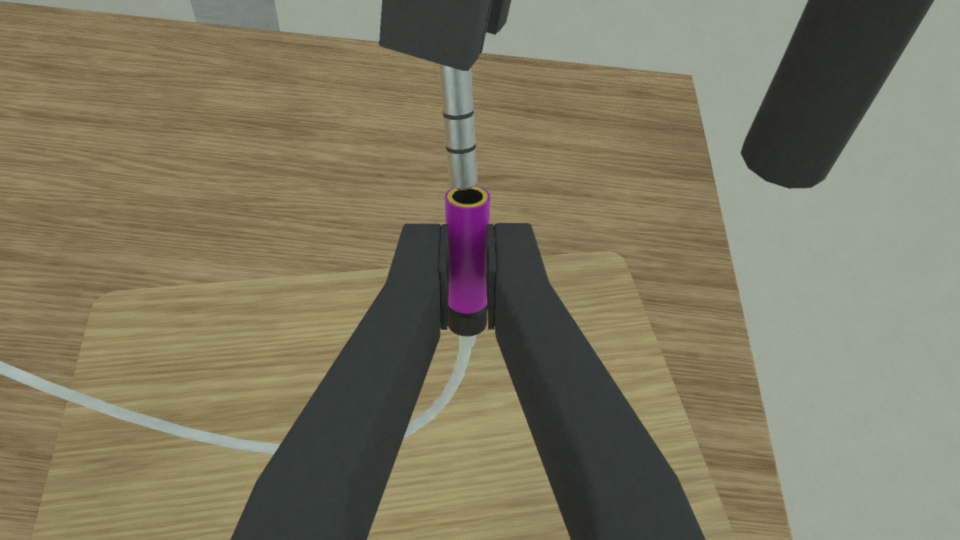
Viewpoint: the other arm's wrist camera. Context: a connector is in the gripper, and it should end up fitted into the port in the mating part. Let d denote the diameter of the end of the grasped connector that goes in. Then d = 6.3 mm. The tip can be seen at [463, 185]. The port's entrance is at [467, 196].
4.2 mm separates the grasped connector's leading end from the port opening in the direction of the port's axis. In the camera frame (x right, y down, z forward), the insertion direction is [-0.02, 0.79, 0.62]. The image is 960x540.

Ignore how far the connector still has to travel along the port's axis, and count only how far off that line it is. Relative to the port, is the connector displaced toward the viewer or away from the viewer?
Toward the viewer
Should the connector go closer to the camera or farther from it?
Farther
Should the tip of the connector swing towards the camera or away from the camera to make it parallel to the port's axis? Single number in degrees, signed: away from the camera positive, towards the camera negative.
3
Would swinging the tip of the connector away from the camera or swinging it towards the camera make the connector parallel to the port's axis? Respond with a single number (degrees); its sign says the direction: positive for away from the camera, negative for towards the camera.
3
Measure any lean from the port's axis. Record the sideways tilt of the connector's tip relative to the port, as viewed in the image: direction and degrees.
Right, 4°
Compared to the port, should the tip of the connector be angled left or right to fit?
Left.
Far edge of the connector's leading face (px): [463, 180]
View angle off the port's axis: 58°
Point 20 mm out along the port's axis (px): [467, 114]
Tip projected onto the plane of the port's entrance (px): [463, 201]
